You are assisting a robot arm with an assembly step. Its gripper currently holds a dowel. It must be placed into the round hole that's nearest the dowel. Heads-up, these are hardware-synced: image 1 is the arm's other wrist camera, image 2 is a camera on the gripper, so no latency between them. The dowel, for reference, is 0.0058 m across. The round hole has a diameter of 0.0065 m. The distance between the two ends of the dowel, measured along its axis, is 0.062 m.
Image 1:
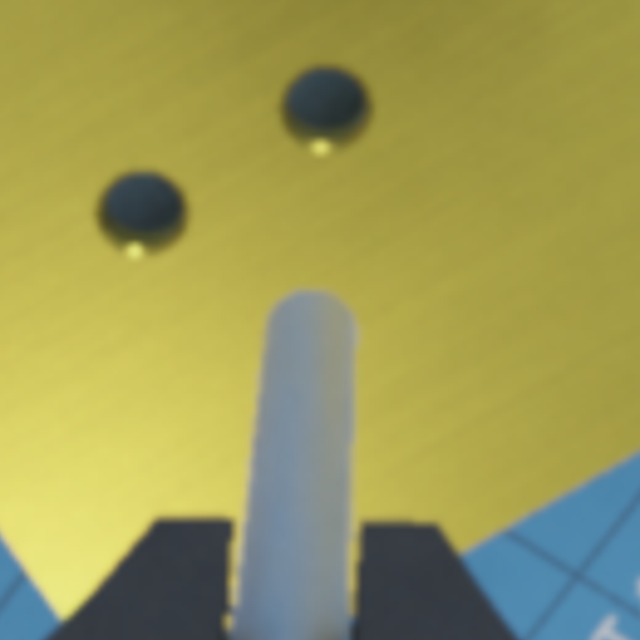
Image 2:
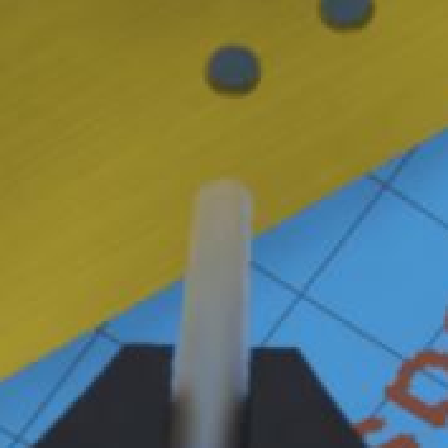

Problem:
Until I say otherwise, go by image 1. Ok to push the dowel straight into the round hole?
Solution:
Yes. It's lined up and straight, so slide it straight in.
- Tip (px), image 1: x=310, y=331
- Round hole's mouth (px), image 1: x=326, y=108
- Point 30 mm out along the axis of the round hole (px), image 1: x=315, y=264
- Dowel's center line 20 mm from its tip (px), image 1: x=298, y=495
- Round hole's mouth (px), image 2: x=233, y=71
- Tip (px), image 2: x=223, y=204
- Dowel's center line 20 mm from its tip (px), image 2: x=215, y=305
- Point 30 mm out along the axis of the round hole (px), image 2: x=226, y=165
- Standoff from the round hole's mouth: 39.8 mm
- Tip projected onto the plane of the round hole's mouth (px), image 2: x=233, y=70
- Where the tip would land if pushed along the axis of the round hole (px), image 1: x=326, y=109
